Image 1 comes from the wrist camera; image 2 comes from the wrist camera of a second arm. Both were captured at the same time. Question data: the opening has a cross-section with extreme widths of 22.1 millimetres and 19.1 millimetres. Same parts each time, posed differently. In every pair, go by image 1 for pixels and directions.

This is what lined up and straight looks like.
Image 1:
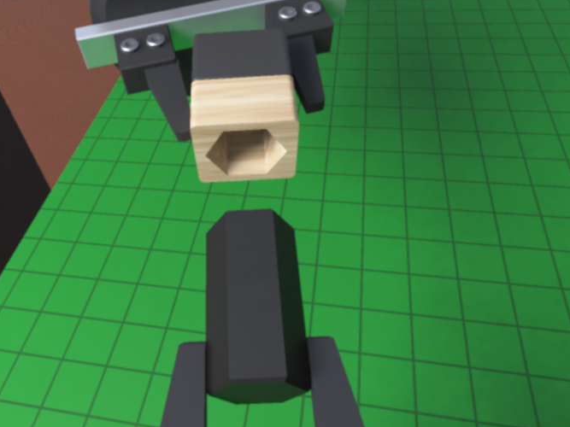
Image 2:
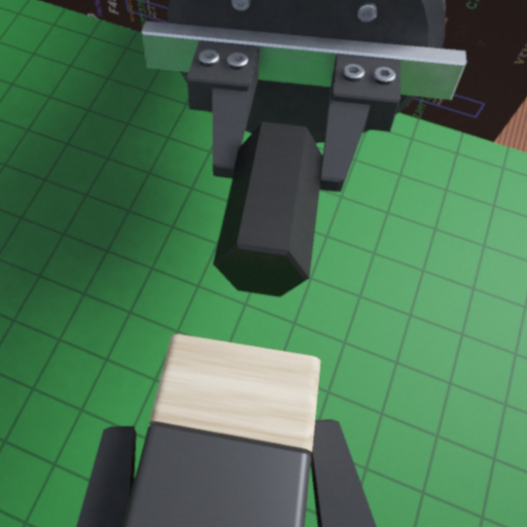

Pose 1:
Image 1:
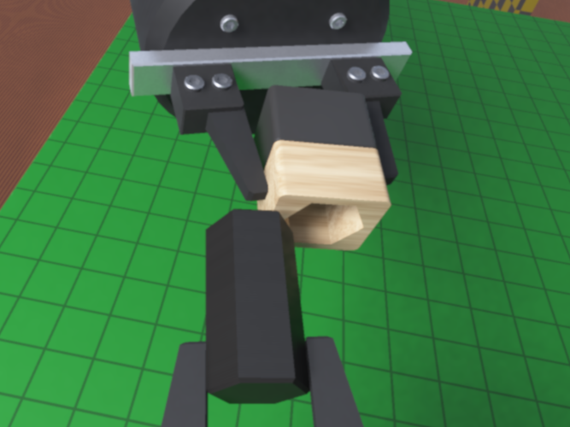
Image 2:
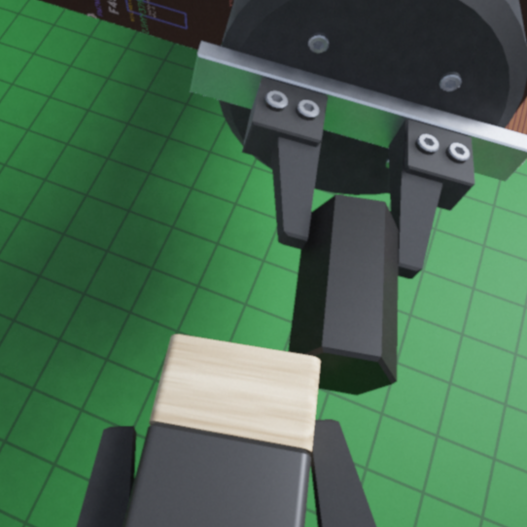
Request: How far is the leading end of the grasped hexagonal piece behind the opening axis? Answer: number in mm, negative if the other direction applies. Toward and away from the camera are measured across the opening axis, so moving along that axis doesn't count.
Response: -6
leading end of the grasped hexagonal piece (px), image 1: (249, 228)
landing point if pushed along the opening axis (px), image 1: (249, 219)
